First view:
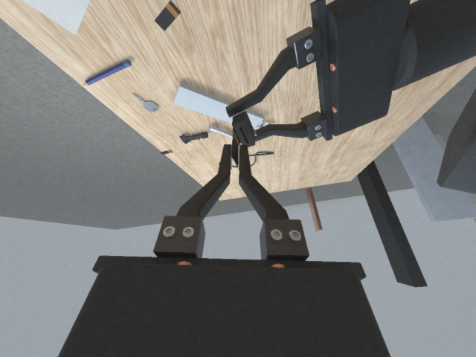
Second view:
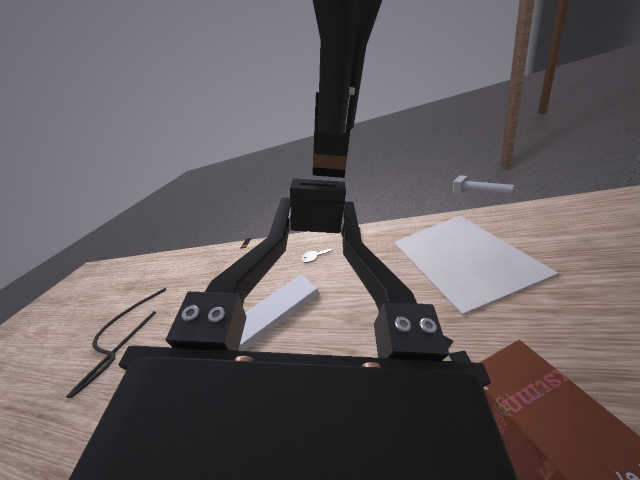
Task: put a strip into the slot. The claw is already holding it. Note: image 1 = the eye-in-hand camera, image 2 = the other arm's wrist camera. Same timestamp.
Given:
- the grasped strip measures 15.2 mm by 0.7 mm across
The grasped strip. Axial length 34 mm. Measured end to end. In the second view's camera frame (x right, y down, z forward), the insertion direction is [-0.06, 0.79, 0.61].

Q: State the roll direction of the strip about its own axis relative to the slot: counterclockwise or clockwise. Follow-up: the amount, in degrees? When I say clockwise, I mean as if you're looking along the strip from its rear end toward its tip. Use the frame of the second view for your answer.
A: clockwise, 2°
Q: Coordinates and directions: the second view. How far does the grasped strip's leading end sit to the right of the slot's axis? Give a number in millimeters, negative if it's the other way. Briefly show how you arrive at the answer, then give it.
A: Tip at (328,176), slot at (318,184)
Gap along the axis ≈ 2.4 mm
Pushed straight in, it lands at (328,181)
Its miss has a component of 9.3 px right
Scale that way ≈ 2.12 px/mm
Offset = 9.3 / 2.12 = 4.4 mm
Final answer: 4.4
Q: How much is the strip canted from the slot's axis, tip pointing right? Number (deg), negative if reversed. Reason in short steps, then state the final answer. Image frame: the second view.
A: Tip at (328,176)
10 mm back along its center line: (330,155)
If it were straight, that would be at (330,155)
The difference has a component of 0.0 px left
At about 2.23 px/mm, that's 0.0 / 2.23 = 0.0 mm
Its rear end leans asin(0.0 / 10) = 0° that way
Final answer: 0
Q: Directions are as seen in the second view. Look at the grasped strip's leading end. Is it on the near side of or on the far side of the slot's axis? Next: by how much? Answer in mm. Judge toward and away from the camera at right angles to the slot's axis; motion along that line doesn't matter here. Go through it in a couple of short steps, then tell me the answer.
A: The second view: tip at (328,176), slot at (318,184)
The first view: tip at (236,134), slot at (244,135)
Let g be the gap along the axis, d the offset away from the second view's camera, and s the offset to the right in the second view
s ≈ 4.4 mm
In the second view it looks 4.1 mm out along the axis: 0.91 g + 0.42 d - 0.01 s = 4.1
In the first view it looks -5.9 mm across the axis (right is positive): -0.94 d - 0.33 s = -5.9
Solving: g = 2.4 mm, d = 4.7 mm
Final answer: far side, 4.7 mm
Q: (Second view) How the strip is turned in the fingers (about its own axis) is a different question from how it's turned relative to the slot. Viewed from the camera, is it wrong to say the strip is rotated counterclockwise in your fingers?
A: No
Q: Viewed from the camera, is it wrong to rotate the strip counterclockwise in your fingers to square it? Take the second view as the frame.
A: Yes
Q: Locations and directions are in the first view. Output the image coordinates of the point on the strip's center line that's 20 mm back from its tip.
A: (236,150)
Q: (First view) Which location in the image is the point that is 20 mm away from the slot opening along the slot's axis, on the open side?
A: (244,151)
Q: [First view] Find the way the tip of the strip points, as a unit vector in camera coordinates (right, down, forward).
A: [0.01, -0.74, 0.67]
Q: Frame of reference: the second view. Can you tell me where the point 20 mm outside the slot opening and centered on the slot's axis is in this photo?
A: (321,139)
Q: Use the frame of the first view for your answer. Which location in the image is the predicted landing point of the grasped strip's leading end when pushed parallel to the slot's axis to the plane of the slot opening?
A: (236,133)
